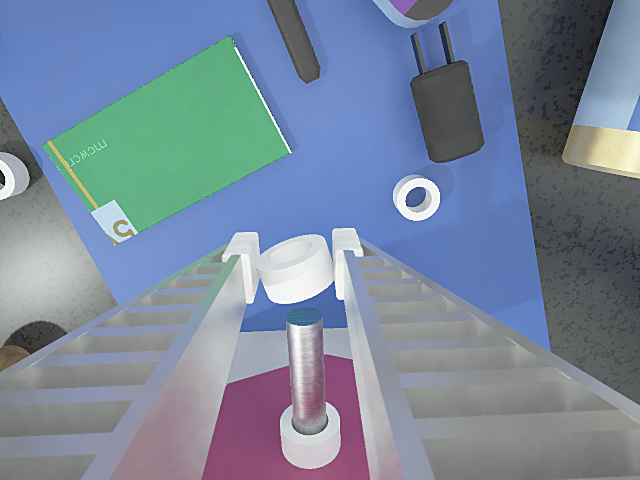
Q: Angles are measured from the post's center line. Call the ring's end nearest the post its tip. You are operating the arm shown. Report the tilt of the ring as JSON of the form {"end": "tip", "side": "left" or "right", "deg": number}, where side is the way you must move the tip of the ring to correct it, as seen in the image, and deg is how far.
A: {"end": "tip", "side": "left", "deg": 16}
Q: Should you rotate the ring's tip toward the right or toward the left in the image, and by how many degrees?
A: Toward the left, 16°
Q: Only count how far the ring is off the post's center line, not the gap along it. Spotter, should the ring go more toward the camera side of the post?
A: No
